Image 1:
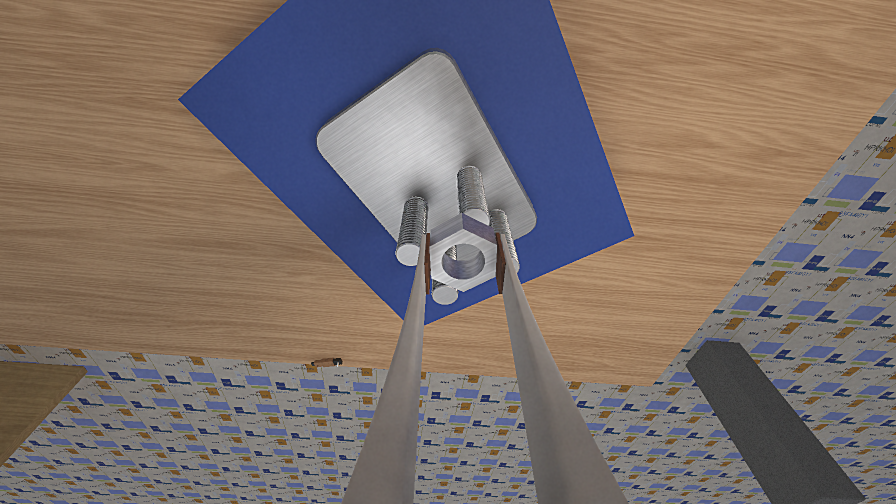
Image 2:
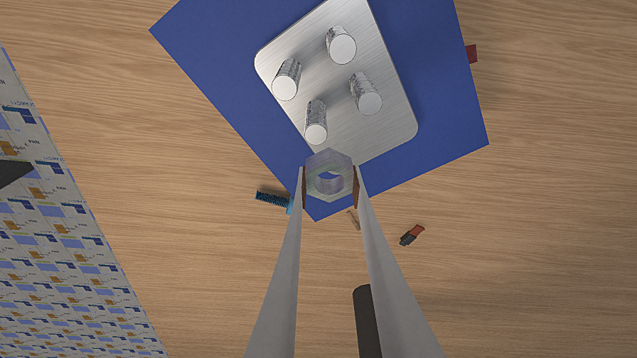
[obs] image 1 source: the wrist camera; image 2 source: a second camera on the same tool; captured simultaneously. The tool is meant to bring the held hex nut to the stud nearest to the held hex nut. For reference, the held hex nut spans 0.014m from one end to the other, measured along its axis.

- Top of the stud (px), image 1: (474, 222)
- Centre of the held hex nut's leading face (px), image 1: (461, 244)
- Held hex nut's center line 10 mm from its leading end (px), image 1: (462, 257)
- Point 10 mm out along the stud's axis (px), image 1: (475, 233)
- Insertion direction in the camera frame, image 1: [-0.01, -0.61, 0.80]
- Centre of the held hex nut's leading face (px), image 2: (328, 168)
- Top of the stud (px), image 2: (315, 135)
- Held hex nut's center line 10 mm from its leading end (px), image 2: (329, 179)
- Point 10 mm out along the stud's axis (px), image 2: (315, 141)
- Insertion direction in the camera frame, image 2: [0.00, -0.58, 0.82]
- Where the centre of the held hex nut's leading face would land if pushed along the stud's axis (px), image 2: (326, 145)
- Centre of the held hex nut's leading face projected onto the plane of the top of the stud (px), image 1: (459, 209)
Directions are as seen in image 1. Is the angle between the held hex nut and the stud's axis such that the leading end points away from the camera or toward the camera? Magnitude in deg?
Away, 4.6 degrees
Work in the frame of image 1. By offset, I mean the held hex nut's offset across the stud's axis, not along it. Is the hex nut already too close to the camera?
Yes
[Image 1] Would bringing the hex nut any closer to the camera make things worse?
Yes
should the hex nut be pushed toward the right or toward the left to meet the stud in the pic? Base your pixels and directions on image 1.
toward the right
